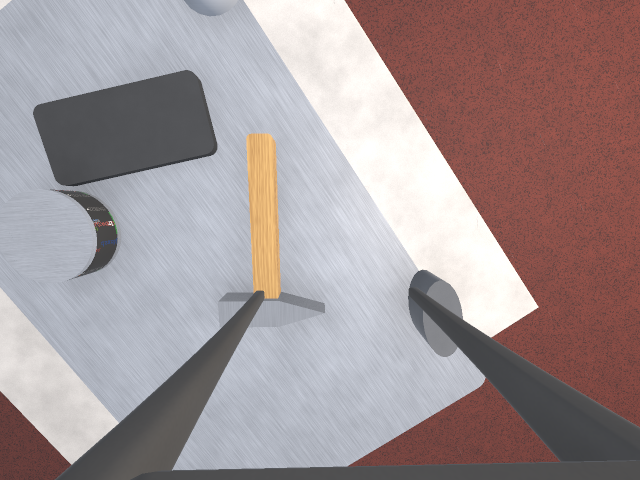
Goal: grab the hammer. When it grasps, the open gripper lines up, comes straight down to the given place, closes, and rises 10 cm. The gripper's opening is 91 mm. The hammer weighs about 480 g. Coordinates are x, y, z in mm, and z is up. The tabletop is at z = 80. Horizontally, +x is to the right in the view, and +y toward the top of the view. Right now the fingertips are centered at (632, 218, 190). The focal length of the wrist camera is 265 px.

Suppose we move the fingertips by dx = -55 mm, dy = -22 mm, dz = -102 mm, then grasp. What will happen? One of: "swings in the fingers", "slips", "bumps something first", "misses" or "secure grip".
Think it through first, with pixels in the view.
Open fingertips: (231, 282) and (320, 280)
Their height above the table: 8 mm
Way in: clear.
The fingers overlap it by 12 mm from their tips.
Width at the pads: 23 mm
Once gripped, the pads press on it about 5° from head-on.
Weight: about 480 g
Center of mass: (264, 300), 19 mm horizontally from the middle of where it's gripped
The pads can hold that.
Answer: secure grip

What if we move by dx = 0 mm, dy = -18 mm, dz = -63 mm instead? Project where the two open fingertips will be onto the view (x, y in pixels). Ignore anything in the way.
(279, 290) and (383, 288)

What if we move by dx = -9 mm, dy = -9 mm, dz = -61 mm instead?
(269, 280) and (374, 278)

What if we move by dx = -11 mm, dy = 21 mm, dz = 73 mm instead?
(189, 307) and (450, 302)

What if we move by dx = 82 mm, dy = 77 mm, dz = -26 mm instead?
(387, 175) and (518, 172)
